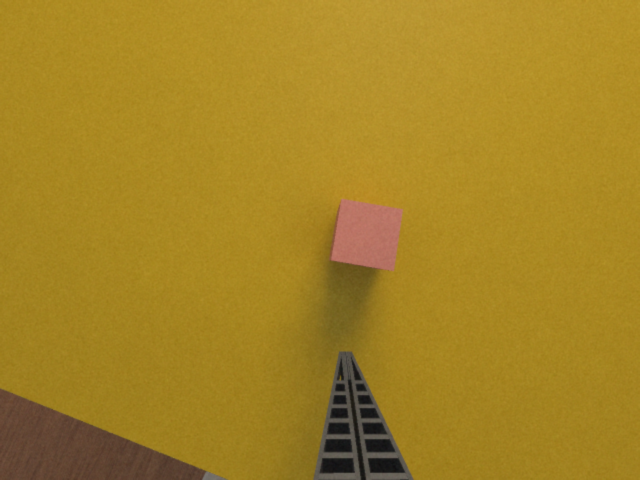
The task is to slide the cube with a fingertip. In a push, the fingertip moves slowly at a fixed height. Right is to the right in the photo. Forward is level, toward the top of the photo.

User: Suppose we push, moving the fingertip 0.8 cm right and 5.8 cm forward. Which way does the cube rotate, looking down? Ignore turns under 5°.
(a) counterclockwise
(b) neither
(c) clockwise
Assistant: b

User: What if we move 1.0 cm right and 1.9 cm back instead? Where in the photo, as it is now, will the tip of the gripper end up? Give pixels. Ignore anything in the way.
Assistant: (363, 395)
